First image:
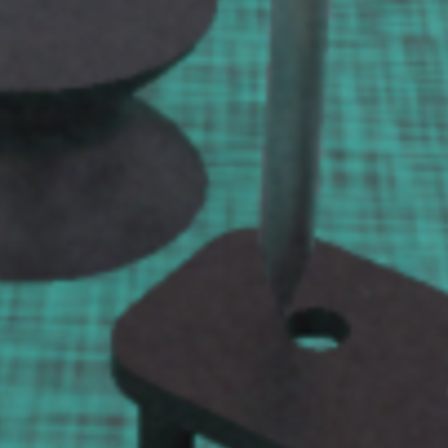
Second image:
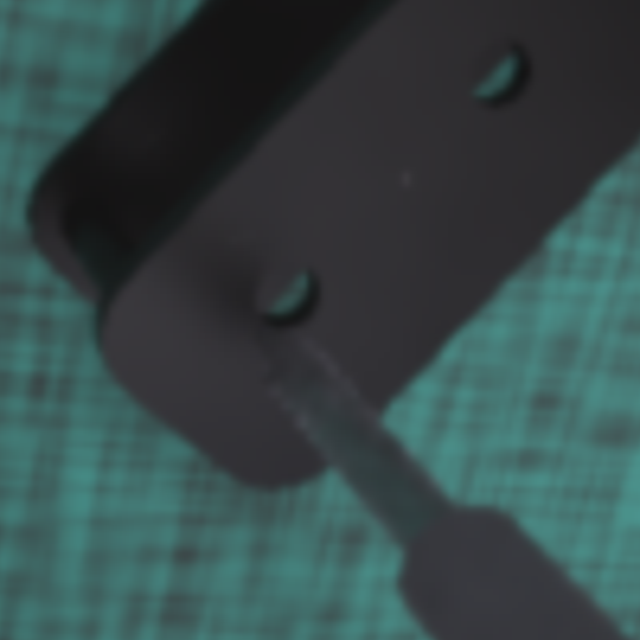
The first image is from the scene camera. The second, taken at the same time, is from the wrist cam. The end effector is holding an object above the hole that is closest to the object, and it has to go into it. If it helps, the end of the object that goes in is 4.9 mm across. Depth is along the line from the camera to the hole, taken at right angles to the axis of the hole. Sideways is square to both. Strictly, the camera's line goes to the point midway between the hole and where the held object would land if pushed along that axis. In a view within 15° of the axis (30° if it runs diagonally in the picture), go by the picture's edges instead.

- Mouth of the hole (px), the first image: (317, 327)
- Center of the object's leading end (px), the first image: (282, 313)
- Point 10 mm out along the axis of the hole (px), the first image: (323, 229)
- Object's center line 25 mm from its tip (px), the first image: (296, 62)
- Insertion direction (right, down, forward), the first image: [-0.02, 0.94, 0.34]
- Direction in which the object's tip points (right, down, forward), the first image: [-0.03, 0.94, 0.33]
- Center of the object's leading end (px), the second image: (263, 330)
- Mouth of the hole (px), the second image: (288, 297)
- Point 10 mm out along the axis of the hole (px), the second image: (331, 346)
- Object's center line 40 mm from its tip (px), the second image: (464, 569)
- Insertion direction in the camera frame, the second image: [-0.49, -0.27, 0.83]
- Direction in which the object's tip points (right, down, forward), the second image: [-0.49, -0.26, 0.83]
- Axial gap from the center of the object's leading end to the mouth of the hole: 0.2 mm
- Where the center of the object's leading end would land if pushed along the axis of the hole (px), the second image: (262, 329)
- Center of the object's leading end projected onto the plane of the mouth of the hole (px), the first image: (282, 315)
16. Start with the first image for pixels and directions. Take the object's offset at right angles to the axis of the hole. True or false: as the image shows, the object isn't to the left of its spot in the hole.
False
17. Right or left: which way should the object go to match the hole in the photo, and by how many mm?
Right, 3.1 mm
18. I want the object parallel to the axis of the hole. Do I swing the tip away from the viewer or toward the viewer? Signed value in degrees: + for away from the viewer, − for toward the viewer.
0
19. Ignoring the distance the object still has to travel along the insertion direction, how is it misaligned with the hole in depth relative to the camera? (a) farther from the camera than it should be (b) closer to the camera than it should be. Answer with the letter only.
a
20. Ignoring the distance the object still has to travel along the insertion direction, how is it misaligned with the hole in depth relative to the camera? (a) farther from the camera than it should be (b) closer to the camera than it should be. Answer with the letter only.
a
